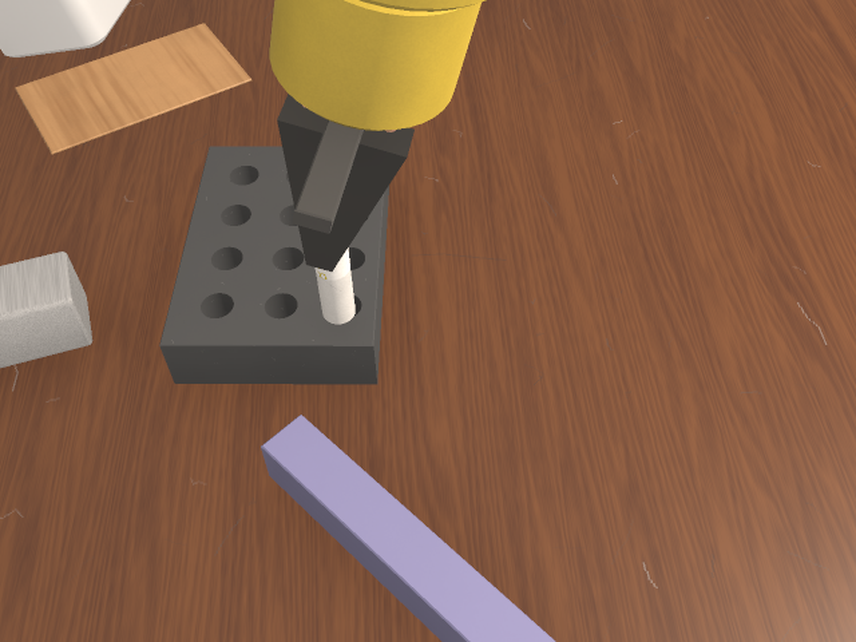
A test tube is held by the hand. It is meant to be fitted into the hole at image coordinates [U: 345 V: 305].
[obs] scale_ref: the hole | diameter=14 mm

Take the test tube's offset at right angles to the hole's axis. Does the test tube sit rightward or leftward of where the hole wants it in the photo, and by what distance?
Leftward, 3 mm
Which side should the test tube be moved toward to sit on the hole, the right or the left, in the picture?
right
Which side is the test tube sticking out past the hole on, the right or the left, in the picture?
left
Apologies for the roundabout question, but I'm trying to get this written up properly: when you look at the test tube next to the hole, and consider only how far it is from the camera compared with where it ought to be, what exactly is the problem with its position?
It's too close to the camera
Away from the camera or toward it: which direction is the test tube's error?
Toward the camera.
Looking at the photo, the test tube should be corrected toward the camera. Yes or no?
No
